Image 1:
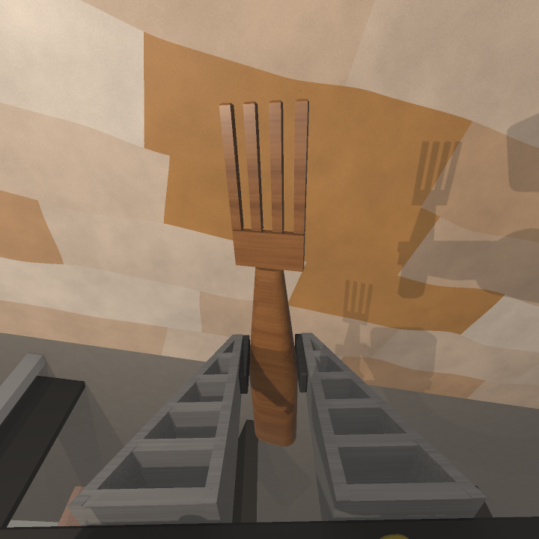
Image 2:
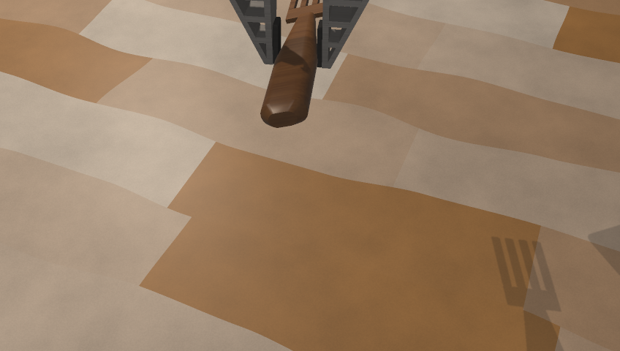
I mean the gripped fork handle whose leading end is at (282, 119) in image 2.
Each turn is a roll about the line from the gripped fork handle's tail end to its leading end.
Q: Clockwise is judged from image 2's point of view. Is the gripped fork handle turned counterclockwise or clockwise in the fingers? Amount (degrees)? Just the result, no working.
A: counterclockwise, 16 degrees
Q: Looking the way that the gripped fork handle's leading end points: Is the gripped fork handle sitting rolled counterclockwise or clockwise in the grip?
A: clockwise
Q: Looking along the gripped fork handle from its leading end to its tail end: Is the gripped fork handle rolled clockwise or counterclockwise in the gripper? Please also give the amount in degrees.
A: counterclockwise, 16 degrees
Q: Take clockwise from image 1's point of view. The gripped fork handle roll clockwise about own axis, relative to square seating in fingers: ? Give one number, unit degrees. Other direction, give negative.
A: +16
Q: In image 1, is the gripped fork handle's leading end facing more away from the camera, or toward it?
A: away
